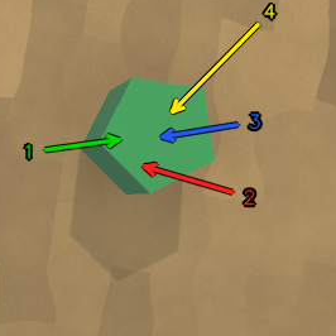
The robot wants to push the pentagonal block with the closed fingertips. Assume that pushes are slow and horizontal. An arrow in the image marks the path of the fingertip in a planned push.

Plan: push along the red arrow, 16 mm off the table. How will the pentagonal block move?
It slides, and turns clockwise by about 30° (seen from above).
